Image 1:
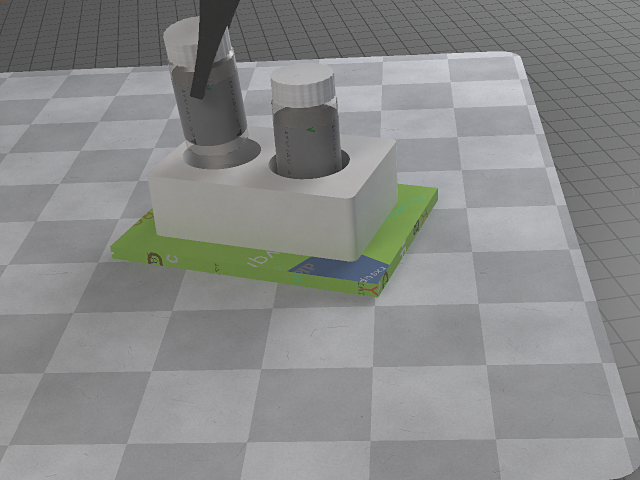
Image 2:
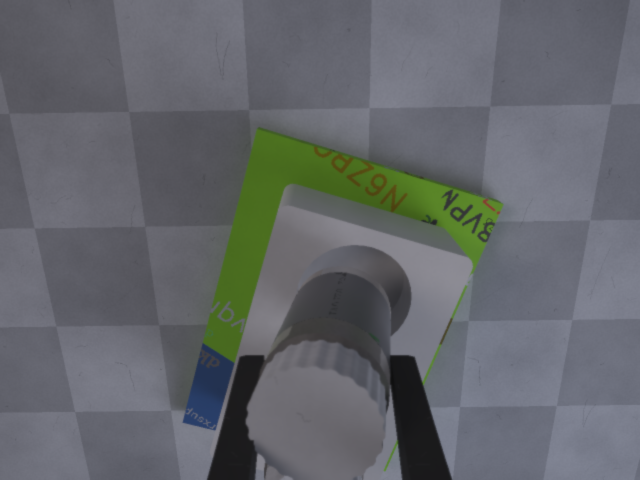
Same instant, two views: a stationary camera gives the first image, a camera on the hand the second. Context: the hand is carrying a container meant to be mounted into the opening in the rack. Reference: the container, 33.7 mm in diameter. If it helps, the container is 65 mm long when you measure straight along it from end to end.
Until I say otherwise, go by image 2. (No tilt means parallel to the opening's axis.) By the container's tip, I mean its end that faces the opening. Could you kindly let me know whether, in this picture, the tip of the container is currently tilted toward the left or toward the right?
The tip is tilted toward the right.
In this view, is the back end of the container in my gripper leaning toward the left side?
Yes
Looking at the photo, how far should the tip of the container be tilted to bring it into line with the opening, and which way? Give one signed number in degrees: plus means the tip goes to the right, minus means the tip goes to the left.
-8°
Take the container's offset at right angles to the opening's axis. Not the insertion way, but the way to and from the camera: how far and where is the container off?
0.9 mm too close to the camera
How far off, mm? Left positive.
4.5 mm
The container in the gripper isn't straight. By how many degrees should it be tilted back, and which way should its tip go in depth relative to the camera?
3°, tip toward the camera
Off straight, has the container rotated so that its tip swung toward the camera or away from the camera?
Away from the camera
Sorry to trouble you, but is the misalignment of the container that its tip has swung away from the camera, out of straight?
Yes
